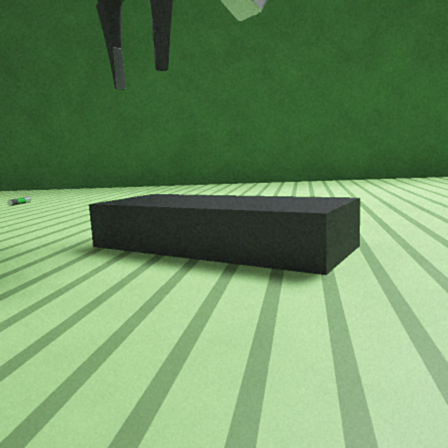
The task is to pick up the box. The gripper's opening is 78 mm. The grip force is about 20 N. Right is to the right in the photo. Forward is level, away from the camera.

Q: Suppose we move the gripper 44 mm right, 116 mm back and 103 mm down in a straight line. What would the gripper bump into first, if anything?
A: Nothing
